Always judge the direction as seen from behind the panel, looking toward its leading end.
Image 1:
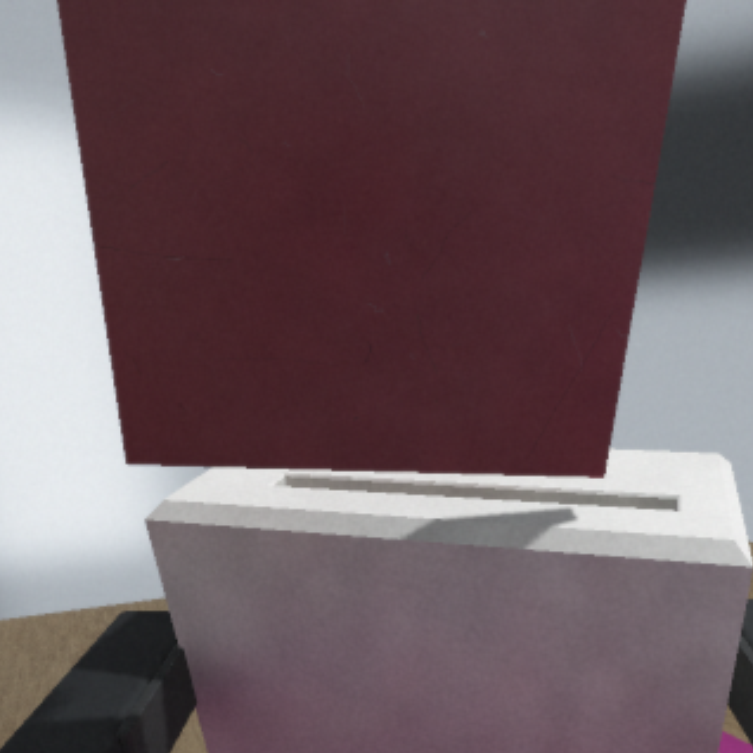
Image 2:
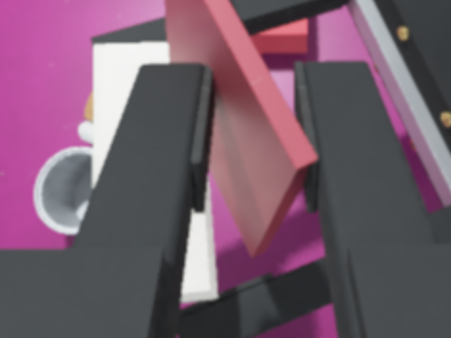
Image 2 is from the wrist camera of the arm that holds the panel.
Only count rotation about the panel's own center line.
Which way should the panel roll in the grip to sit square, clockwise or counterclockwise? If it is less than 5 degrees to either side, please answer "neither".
clockwise

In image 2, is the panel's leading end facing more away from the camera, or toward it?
away

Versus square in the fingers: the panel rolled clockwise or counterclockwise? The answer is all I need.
counterclockwise
